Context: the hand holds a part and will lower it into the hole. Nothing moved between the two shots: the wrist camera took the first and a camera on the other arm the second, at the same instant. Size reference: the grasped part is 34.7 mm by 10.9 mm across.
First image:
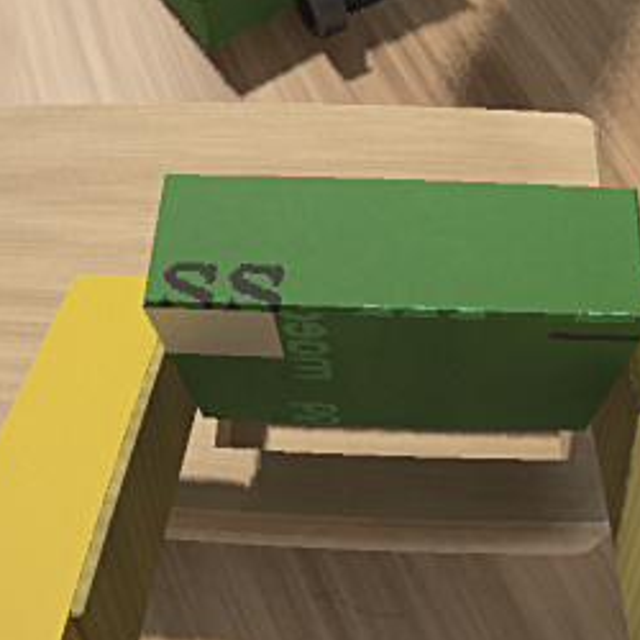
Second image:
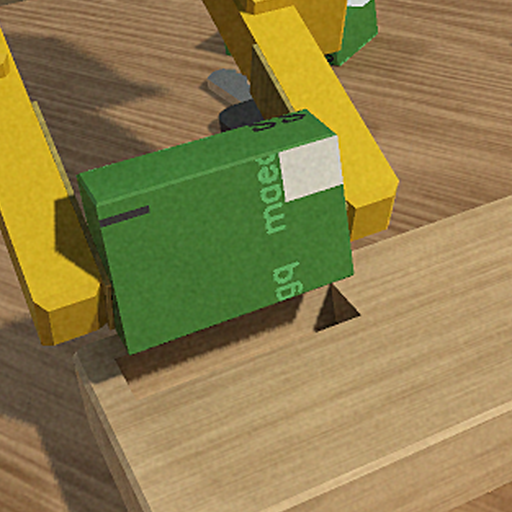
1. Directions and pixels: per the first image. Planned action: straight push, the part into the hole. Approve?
Yes. It's lined up and straight, so push it straight in.
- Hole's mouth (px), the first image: (396, 399)
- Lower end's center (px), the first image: (396, 372)
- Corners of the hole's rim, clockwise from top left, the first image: (225, 339), (570, 350), (574, 459), (214, 447)
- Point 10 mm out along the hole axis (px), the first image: (397, 362)
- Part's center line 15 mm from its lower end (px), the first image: (397, 301)
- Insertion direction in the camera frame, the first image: [0.00, 0.44, 0.90]
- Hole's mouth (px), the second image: (240, 336)
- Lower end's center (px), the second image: (234, 297)
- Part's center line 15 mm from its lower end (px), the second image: (218, 211)
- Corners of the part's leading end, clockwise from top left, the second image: (109, 320), (325, 246), (354, 276), (129, 357)
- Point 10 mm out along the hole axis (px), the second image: (230, 281)
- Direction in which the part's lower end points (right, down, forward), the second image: [0.07, 0.90, 0.42]
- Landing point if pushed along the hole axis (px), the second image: (241, 337)
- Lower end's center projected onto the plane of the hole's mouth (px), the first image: (395, 398)
